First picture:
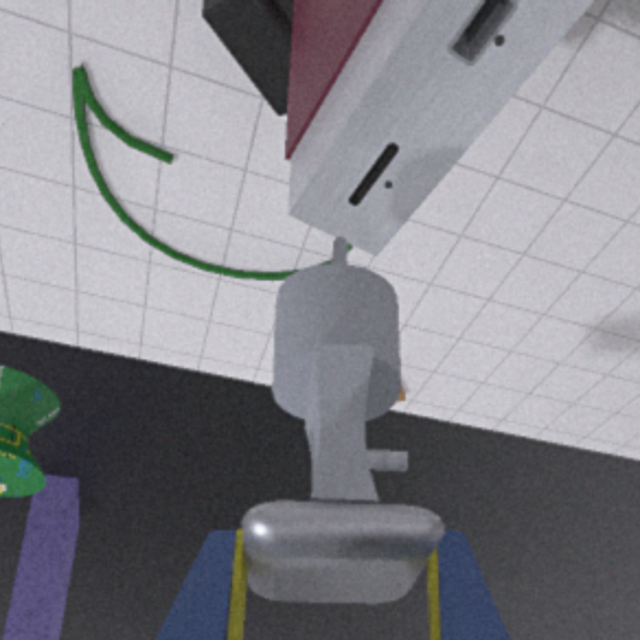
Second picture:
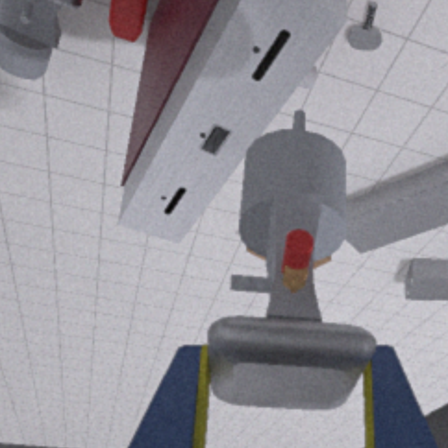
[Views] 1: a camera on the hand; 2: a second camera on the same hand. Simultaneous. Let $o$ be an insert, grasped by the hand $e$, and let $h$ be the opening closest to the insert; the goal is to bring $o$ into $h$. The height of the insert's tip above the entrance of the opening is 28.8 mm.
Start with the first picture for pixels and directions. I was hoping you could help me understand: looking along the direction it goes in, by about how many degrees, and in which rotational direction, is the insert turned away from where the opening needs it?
25° counterclockwise
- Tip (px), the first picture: (337, 268)
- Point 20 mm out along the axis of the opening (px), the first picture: (373, 240)
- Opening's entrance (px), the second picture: (270, 56)
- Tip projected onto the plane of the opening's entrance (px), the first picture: (338, 173)
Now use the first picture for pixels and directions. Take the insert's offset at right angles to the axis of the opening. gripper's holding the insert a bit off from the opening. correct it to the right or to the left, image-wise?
to the right
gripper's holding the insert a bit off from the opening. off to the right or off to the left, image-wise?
to the left
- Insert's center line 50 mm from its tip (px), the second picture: (289, 302)
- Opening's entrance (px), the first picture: (372, 175)
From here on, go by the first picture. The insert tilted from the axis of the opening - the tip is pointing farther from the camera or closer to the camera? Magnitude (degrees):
Closer, 1 degree
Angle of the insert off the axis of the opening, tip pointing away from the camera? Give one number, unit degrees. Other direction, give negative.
-1
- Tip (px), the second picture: (296, 136)
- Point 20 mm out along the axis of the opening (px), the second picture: (267, 109)
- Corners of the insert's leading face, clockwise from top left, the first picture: (334, 236), (347, 238), (339, 297), (327, 296)
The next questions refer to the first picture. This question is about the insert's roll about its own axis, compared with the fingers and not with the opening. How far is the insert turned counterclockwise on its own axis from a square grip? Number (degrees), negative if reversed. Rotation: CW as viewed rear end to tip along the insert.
-8
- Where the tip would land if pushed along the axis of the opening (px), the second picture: (298, 58)
